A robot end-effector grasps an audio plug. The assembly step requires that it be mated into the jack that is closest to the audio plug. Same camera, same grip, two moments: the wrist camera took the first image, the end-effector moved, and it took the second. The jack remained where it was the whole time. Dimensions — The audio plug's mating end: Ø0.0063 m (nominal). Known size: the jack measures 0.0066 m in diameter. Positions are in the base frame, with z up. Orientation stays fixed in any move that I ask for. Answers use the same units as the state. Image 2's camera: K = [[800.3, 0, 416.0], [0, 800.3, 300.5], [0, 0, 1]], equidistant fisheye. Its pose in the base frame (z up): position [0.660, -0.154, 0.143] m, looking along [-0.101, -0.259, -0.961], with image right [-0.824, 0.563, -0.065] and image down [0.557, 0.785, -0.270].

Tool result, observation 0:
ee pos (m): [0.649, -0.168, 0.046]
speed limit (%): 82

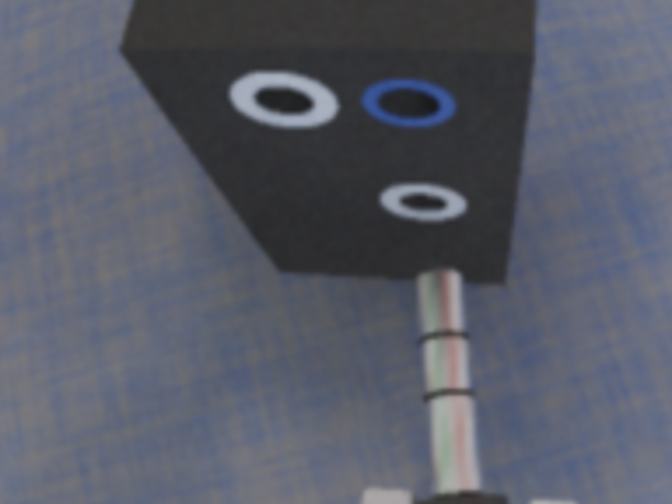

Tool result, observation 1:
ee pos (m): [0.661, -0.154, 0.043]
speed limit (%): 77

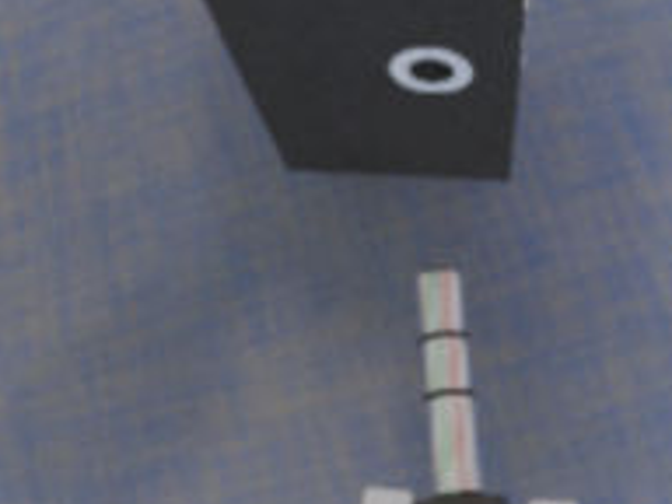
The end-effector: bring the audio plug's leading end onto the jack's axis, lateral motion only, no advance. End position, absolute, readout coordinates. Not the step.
[0.663, -0.156, 0.050]
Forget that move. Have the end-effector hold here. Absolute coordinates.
[0.661, -0.154, 0.043]
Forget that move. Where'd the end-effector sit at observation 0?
[0.649, -0.168, 0.046]
